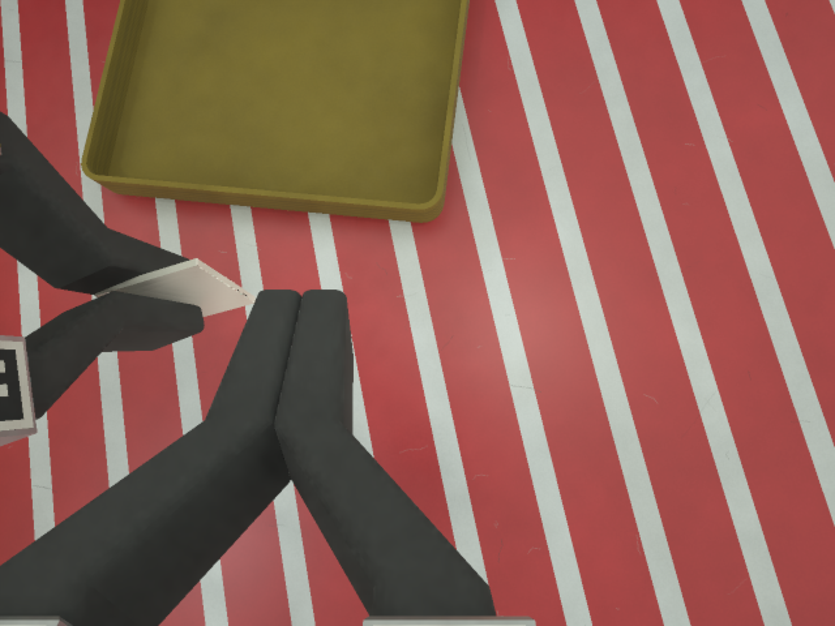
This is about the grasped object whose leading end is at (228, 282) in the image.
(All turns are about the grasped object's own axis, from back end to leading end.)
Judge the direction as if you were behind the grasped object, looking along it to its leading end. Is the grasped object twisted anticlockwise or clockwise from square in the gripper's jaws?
Anticlockwise
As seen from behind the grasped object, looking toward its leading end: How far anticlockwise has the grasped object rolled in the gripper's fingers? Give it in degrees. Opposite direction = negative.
+15
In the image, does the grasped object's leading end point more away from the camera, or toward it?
Toward
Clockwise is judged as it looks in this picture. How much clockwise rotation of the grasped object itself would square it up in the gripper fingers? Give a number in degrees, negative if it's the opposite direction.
-15
